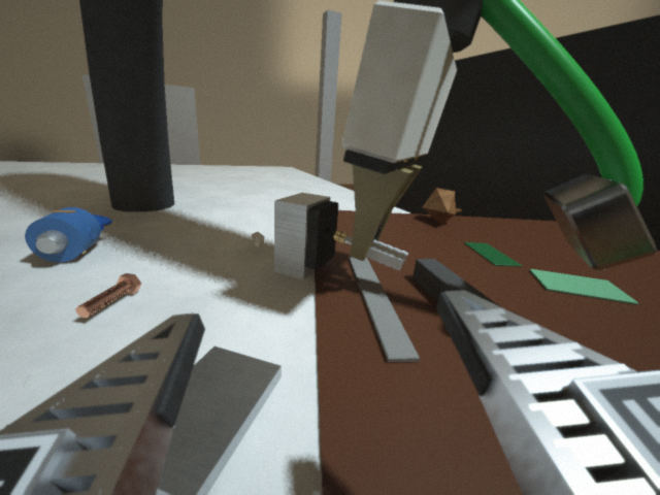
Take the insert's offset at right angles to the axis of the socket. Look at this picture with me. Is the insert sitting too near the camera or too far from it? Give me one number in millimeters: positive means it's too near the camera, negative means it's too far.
+10 mm

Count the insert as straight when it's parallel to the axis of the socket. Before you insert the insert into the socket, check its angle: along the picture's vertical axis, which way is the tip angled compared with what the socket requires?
Up

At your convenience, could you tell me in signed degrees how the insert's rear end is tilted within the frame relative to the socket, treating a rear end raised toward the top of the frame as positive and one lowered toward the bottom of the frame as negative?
-9°

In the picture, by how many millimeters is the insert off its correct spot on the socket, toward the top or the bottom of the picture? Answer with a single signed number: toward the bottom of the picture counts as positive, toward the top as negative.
+2 mm

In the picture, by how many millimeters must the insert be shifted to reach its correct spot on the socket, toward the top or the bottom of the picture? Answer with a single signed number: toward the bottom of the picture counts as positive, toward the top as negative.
-2 mm
